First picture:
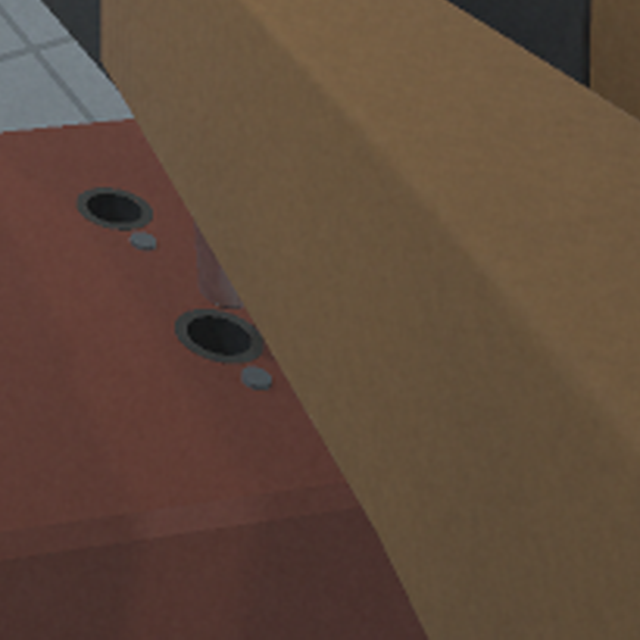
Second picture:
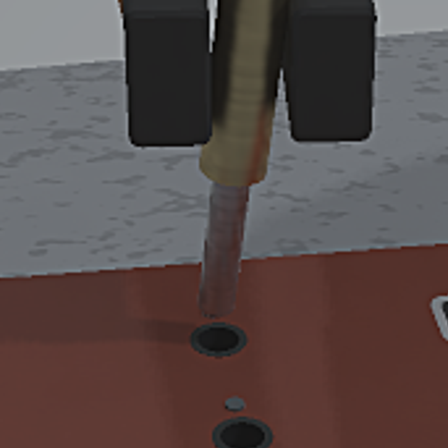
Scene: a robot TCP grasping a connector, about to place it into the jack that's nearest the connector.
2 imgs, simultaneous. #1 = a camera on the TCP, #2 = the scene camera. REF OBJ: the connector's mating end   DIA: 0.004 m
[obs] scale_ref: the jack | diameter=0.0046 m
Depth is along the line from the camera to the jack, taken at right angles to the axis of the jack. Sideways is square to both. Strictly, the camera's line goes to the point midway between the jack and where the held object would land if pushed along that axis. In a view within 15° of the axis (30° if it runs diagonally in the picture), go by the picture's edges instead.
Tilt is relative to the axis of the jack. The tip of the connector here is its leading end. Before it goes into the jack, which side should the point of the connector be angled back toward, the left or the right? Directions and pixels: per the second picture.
It should be angled back toward the right.
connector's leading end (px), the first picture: (228, 297)
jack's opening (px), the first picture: (218, 335)
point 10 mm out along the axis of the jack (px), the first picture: (222, 209)
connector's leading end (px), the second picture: (215, 310)
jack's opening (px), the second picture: (218, 339)
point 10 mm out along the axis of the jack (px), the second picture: (218, 264)
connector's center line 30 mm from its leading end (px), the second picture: (245, 65)
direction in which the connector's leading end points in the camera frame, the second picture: [-0.16, 0.80, 0.57]
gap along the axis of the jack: 3.5 mm
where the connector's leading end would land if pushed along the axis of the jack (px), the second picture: (215, 336)
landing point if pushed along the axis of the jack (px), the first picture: (226, 341)
